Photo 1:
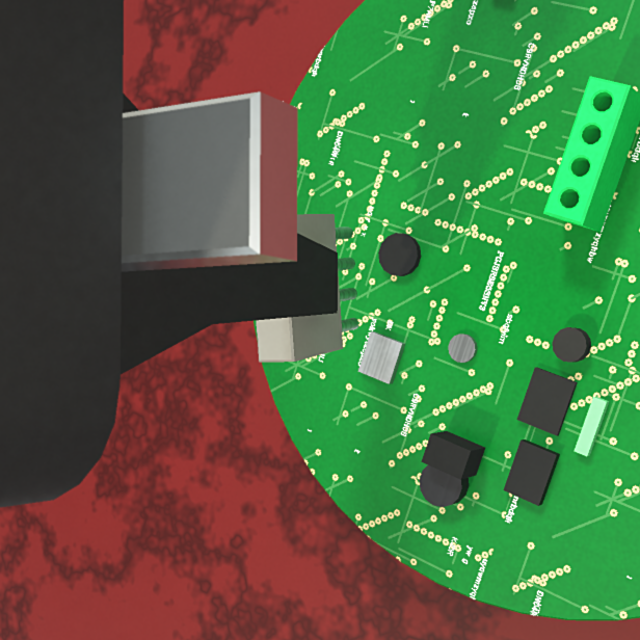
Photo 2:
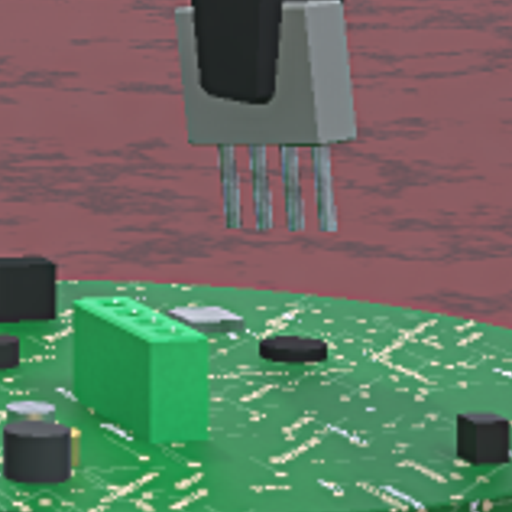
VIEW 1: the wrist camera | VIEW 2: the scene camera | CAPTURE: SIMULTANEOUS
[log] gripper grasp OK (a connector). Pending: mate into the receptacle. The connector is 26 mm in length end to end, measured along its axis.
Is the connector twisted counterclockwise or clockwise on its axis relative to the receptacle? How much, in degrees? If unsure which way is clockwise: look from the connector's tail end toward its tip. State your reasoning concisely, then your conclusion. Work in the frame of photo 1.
Across its tip, its midline runs from (347, 227) to (354, 328)
Matched to the receptacle, that would run from (363, 229) to (338, 326)
So it's rolled about 20° counterclockwise
So: counterclockwise, 20°
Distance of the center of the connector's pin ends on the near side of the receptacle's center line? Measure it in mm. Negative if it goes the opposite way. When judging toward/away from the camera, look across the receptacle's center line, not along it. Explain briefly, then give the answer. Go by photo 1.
Photo 1: tip at (350, 278), receptacle at (585, 150)
Photo 2: tip at (280, 229), receptacle at (139, 316)
Let g be the gap along the axis, d the offset away from photo 1's camera, and s the offset downward in photo 1
s ≈ 29.9 mm
In photo 1 it looks 21.3 mm out along the axis: 0.32 g + 0.91 d - 0.27 s = 21.3
In photo 2 it looks 10.6 mm out along the axis: 0.98 g + 0.08 d + 0.18 s = 10.6
Solving: g = 2.8 mm, d = 31.3 mm
So: -31.3
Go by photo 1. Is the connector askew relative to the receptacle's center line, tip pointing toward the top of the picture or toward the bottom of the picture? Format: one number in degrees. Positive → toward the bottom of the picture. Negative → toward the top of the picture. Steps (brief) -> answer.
Tip at (350, 278)
10 mm back along its center line: (323, 282)
If it were straight, that would be at (321, 274)
The difference has a component of 6.7 px toward the bottom of the picture
At about 6.25 px/mm, that's 6.7 / 6.25 = 1.1 mm
Its tail end leans asin(1.1 / 10) = 6° that way, so its tip points toward the top of the picture
So: -6
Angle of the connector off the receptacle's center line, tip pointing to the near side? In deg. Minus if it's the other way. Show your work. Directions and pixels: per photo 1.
Tip at (350, 278)
10 mm back along its center line: (323, 282)
If it were straight, that would be at (321, 274)
The difference has a component of 3.5 px to the near side
At about 5.46 px/mm, that's 3.5 / 5.46 = 0.6 mm
Its tail end leans asin(0.6 / 10) = 3° that way, so its tip points to the far side
So: -3
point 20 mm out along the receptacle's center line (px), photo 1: (544, 125)
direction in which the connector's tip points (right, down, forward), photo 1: [0.45, -0.11, 0.88]
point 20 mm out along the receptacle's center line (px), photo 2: (138, 132)
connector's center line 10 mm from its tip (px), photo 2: (271, 143)
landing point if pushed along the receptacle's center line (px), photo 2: (280, 252)
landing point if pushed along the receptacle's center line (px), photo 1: (358, 279)
